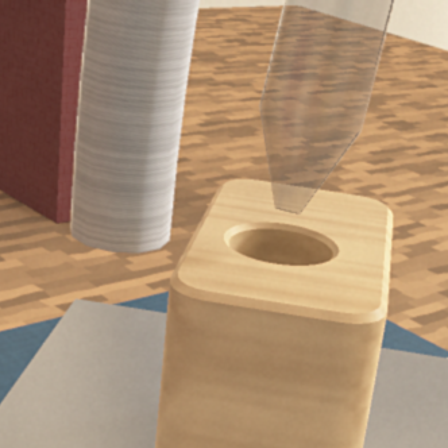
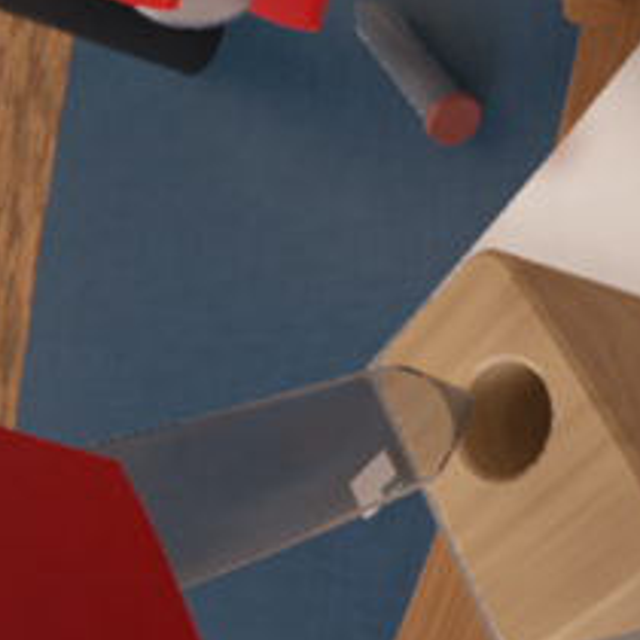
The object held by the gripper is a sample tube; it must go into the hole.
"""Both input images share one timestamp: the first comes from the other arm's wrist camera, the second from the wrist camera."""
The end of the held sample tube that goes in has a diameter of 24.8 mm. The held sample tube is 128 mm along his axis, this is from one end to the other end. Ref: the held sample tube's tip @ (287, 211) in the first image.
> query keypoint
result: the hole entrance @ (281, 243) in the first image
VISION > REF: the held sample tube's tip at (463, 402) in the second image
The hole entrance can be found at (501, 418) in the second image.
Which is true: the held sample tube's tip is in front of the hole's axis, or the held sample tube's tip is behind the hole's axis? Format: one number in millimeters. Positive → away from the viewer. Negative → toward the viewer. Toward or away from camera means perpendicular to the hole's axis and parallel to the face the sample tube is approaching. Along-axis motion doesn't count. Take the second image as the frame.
+3.1
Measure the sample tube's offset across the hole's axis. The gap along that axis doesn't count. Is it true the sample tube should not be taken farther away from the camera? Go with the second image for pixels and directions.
Yes
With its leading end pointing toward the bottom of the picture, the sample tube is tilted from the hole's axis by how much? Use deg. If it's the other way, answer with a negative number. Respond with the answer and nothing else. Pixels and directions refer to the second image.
-16
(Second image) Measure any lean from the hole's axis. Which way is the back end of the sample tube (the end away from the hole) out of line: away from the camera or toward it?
Toward it
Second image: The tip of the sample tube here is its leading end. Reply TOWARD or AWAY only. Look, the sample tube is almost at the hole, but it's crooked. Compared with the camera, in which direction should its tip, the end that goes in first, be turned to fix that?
TOWARD
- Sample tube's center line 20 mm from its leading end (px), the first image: (307, 128)
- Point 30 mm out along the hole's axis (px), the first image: (297, 123)
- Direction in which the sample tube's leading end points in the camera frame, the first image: [-0.24, 0.96, 0.14]
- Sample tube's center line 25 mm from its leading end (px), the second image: (392, 430)
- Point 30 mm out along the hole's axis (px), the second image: (407, 408)
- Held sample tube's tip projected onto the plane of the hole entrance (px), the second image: (491, 406)
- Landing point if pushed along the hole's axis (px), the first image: (282, 249)
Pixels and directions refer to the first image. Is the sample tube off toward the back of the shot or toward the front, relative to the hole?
Toward the front
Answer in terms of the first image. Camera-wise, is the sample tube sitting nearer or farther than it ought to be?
nearer
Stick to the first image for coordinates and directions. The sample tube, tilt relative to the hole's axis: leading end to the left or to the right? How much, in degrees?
Left, 6 deg
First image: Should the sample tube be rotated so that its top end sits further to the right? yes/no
no
